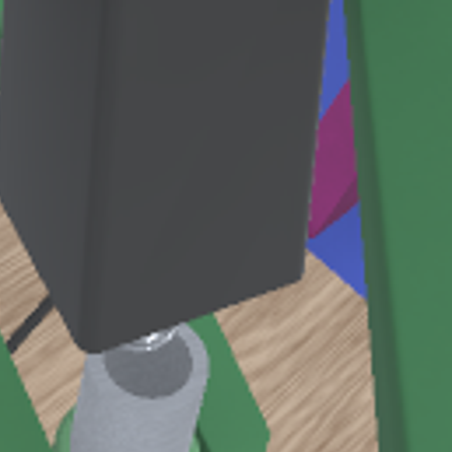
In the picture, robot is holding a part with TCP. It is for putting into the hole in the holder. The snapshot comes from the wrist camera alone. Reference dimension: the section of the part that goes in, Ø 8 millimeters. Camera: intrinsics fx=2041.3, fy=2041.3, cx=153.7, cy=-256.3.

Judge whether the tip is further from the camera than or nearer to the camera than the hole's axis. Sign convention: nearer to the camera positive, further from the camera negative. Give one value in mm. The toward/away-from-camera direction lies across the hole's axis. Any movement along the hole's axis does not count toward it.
-0.7
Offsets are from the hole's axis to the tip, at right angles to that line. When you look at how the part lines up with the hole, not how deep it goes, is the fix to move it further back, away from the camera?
No
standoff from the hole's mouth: 4.7 mm
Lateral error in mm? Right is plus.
-1.8 mm
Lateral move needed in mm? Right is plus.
1.8 mm
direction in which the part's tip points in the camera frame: [-0.06, 0.80, 0.59]
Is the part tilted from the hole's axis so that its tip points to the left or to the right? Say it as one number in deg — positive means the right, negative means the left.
+5
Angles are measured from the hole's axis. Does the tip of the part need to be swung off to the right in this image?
No.
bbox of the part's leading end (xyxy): [97, 286, 178, 352]
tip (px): [138, 319]
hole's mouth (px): [148, 360]
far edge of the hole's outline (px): [155, 324]
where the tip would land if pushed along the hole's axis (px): [131, 350]
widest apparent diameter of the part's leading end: 81 px
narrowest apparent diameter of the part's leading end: 66 px
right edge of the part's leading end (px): [177, 326]
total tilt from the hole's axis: 5 degrees
